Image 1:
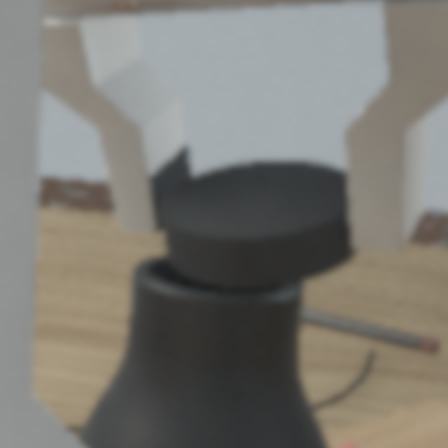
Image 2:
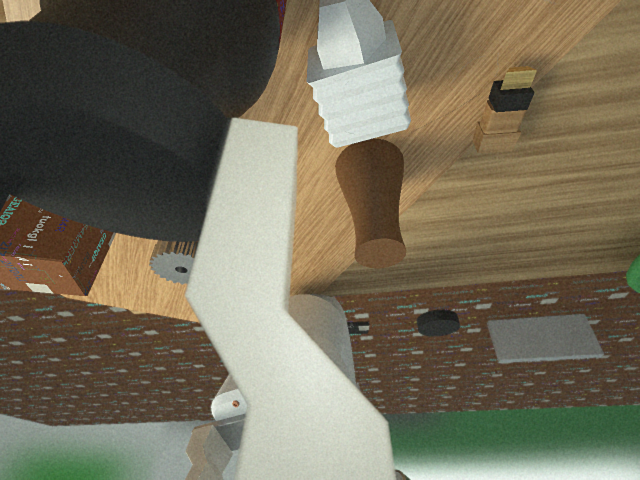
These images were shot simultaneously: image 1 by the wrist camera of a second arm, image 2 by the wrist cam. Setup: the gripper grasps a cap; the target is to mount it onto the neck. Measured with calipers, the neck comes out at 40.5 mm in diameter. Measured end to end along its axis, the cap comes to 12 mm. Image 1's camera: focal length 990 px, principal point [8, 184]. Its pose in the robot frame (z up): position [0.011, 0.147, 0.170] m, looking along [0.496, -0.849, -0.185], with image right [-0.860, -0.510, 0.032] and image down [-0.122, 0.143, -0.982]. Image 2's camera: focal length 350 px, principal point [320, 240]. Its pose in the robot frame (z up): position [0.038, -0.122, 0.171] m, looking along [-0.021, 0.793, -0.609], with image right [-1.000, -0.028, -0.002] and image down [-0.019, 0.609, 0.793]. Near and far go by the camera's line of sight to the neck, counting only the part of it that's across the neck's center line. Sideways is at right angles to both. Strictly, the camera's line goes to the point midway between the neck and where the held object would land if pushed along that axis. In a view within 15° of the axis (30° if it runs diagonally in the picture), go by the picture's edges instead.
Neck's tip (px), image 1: [217, 273]
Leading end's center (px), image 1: [262, 243]
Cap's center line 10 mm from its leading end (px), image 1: [258, 204]
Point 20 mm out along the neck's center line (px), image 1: [223, 191]
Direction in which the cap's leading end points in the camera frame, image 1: [0.19, 0.92, 0.34]
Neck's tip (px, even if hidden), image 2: [106, 131]
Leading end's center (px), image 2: [126, 135]
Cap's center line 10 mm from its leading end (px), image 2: [108, 180]
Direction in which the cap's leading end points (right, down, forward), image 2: [0.11, -0.92, 0.38]
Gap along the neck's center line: 7.9 mm
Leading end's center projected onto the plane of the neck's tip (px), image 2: [139, 111]
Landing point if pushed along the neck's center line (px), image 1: [260, 275]

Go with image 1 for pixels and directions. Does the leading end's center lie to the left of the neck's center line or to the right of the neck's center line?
Right

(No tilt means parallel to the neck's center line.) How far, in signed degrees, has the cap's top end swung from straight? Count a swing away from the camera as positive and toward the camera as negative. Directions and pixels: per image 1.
-13°

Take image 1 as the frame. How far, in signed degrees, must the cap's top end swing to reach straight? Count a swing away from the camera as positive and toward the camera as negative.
+13°

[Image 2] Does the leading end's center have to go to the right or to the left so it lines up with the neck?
Left

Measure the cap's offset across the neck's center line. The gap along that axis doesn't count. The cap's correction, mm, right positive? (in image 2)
-3.3 mm
